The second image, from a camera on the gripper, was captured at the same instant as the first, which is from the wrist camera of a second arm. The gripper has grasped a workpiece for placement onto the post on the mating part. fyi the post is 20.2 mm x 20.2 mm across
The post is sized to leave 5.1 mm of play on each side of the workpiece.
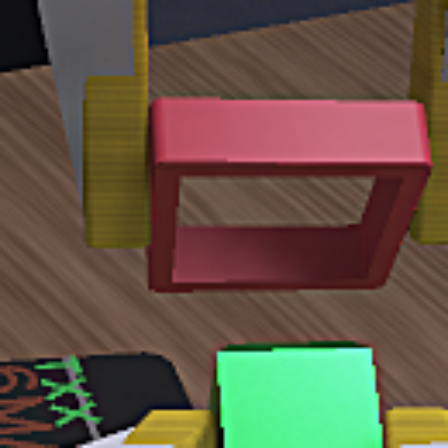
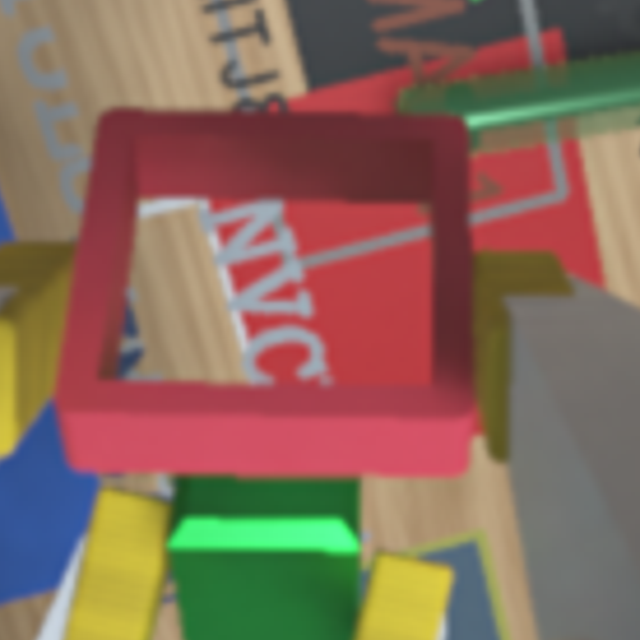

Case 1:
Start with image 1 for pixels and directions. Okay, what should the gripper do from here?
It's lined up and straight, so guide it straight on.
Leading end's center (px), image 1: (281, 233)
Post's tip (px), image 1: (284, 366)
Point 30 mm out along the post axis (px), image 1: (266, 177)
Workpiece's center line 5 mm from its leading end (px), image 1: (278, 203)
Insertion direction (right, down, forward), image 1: [0.12, 0.94, -0.33]
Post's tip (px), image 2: (267, 456)
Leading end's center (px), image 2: (278, 316)
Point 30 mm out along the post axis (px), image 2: (255, 283)
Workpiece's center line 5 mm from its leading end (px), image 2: (276, 284)
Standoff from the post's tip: 22.1 mm
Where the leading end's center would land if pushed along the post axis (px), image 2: (285, 439)
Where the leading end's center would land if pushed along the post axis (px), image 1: (295, 372)

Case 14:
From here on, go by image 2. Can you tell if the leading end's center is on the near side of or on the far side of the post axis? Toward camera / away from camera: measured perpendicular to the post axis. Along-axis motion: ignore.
Far side

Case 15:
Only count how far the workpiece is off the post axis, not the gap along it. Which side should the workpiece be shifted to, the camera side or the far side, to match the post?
The camera side, 2.0 mm.

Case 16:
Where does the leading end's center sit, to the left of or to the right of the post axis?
Right
